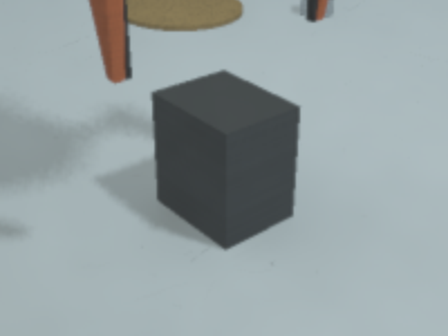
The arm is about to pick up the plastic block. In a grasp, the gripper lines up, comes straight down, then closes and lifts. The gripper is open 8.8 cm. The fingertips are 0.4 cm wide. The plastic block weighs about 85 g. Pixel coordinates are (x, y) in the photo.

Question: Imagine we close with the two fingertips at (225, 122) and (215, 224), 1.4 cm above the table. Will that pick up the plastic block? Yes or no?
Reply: Yes
